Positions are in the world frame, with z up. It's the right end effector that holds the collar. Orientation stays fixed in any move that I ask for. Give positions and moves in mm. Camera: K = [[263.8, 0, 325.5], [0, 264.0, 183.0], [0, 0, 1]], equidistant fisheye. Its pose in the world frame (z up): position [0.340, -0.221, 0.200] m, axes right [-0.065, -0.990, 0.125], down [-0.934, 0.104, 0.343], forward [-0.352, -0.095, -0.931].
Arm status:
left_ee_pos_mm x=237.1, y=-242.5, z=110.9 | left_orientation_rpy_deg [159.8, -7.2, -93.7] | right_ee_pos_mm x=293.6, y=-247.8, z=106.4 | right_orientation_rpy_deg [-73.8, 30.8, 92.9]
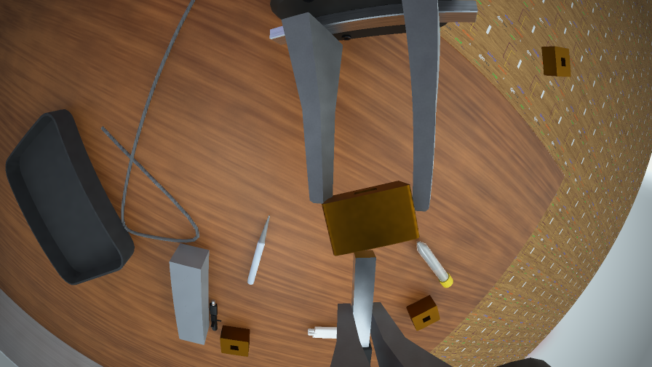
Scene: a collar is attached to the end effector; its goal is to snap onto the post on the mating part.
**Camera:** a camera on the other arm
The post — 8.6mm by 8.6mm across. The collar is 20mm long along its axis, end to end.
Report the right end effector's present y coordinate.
-247.8
